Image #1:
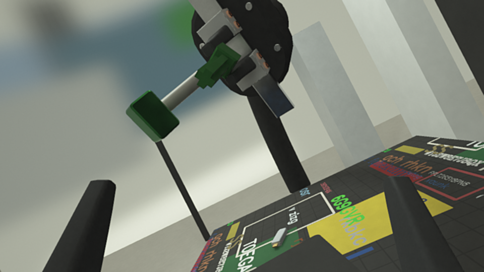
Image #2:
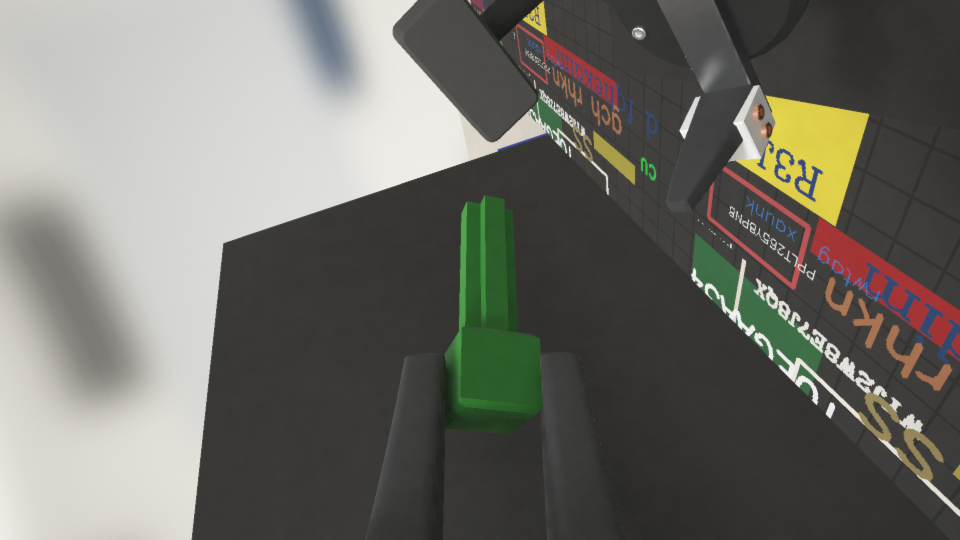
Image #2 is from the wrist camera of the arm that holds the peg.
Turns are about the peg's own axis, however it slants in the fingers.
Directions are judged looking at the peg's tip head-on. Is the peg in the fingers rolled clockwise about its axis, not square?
No
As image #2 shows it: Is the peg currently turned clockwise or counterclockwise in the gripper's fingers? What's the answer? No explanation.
Clockwise
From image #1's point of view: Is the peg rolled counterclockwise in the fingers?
Yes
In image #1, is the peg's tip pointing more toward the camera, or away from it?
Toward
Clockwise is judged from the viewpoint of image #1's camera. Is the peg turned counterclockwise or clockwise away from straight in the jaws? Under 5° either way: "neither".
Counterclockwise
